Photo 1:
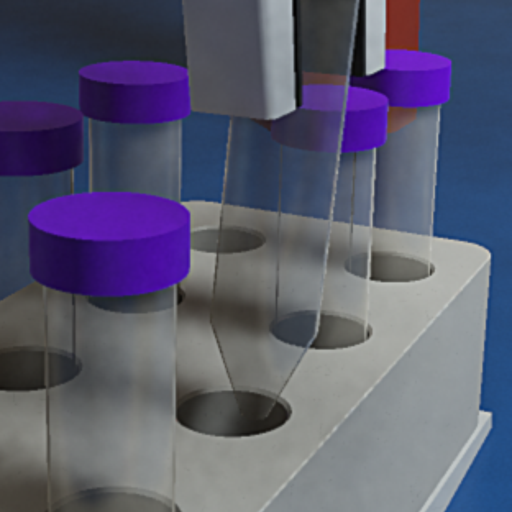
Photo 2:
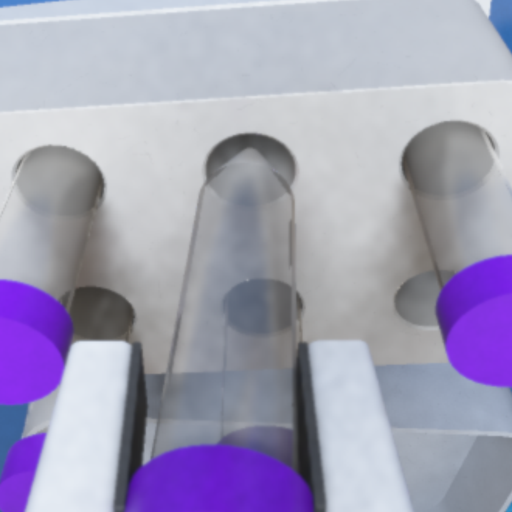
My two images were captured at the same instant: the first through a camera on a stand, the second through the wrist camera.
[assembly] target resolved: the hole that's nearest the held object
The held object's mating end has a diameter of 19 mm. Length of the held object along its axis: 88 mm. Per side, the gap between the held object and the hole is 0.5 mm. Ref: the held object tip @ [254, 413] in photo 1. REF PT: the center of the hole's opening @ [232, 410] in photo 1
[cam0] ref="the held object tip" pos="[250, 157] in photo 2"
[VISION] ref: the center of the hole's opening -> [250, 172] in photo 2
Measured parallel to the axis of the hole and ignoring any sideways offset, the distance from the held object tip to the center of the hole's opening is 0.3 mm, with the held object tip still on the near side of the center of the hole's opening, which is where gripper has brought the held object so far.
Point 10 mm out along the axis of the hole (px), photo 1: [233, 359]
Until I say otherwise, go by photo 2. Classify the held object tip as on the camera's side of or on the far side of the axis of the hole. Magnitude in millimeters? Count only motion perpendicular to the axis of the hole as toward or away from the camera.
Camera's side, 4 mm
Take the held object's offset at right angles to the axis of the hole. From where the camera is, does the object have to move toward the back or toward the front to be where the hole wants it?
back
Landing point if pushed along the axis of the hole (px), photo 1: [254, 415]
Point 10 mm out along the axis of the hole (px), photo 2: [250, 201]
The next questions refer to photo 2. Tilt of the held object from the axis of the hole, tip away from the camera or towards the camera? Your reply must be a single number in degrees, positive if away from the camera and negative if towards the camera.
3.7
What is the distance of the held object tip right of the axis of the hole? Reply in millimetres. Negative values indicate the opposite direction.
0
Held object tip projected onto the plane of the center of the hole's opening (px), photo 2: [250, 156]
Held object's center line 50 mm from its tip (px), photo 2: [235, 325]
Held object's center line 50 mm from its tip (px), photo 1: [284, 143]
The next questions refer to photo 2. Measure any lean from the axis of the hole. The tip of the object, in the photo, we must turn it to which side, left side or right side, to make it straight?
left
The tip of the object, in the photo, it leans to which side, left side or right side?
right
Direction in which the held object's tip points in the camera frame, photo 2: [0.07, -0.49, 0.87]
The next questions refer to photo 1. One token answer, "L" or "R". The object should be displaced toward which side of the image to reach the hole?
L
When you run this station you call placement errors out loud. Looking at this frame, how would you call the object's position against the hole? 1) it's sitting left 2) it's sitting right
2
